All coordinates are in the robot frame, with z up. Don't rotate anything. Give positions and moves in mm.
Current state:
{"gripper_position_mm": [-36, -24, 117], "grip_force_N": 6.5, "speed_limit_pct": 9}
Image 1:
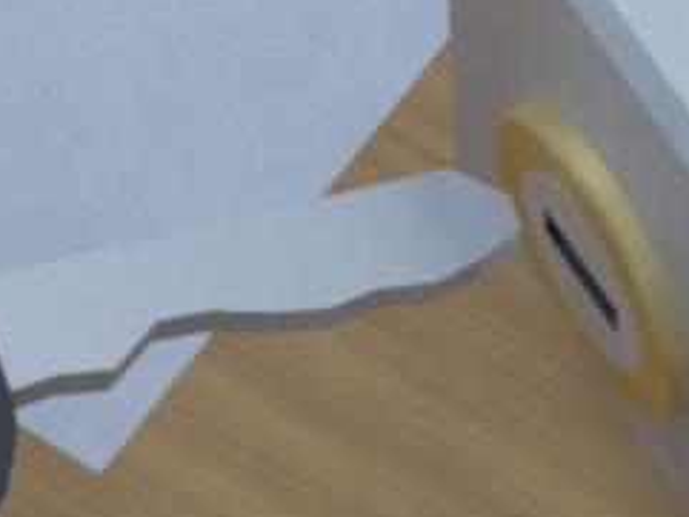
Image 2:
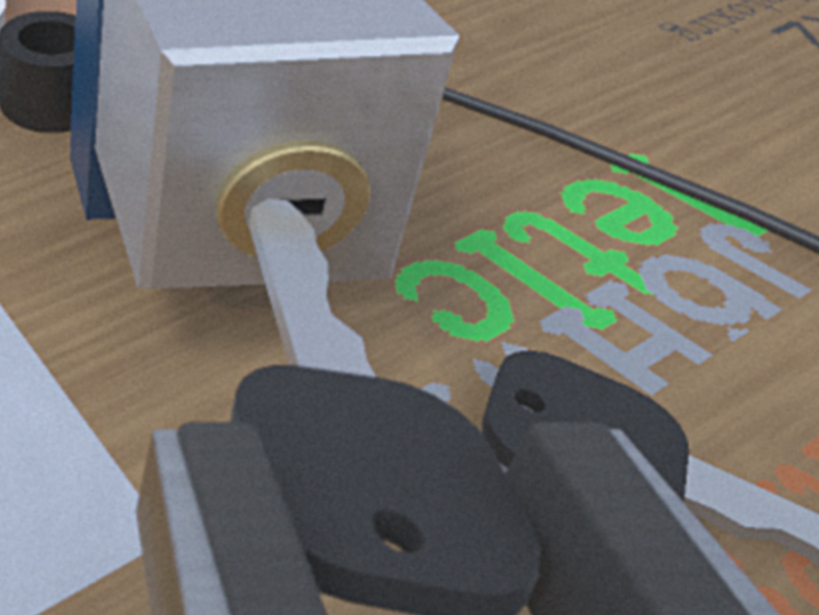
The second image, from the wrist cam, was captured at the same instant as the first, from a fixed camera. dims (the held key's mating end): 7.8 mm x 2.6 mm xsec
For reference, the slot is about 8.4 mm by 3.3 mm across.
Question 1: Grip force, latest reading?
6.5 N
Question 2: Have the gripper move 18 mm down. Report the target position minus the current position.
[0, 0, -18]
